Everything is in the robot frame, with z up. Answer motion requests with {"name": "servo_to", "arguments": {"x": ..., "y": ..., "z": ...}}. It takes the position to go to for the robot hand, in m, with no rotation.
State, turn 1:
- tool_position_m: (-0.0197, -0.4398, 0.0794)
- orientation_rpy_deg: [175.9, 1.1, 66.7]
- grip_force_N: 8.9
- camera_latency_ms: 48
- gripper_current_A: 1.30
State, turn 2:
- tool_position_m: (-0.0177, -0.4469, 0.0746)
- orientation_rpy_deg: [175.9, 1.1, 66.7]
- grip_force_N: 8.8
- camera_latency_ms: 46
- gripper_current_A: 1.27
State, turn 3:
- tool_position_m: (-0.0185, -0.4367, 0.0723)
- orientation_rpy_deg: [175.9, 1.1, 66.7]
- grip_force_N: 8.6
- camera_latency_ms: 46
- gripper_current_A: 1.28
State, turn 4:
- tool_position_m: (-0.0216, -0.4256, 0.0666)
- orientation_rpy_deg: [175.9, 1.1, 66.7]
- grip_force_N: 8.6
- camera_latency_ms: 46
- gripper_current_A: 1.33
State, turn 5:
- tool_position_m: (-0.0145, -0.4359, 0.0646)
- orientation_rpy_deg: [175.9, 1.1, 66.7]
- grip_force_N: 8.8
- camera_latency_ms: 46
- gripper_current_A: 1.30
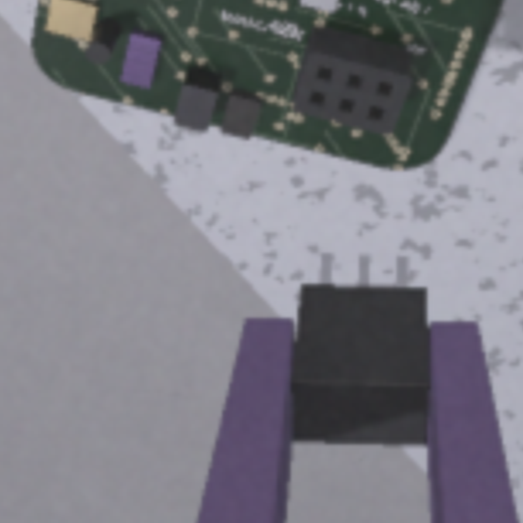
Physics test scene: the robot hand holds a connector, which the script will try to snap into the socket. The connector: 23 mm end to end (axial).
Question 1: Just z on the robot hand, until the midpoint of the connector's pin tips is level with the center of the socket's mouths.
{"name": "servo_to", "arguments": {"x": -0.0145, "y": -0.4359, "z": 0.0289}}
